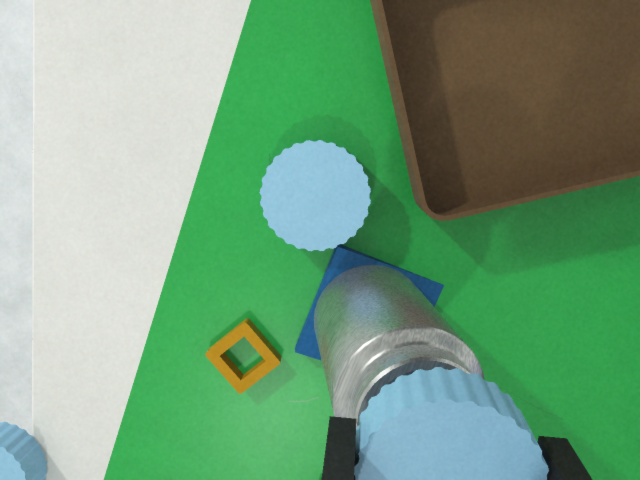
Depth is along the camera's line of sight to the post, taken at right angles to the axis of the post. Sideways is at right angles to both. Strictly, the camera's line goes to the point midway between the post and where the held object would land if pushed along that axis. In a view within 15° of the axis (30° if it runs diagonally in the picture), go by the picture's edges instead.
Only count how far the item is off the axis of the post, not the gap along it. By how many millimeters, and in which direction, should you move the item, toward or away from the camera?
3 mm away from the camera
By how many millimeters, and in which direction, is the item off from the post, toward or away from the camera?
3 mm toward the camera
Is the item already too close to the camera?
Yes
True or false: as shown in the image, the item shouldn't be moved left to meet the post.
False
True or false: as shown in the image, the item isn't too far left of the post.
True
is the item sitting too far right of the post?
yes
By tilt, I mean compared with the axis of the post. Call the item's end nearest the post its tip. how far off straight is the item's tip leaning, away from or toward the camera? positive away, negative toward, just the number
+5°
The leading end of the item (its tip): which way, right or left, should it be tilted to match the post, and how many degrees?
Left, 9°
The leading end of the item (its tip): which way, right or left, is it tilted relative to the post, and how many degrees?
Right, 9°
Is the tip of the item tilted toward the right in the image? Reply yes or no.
yes
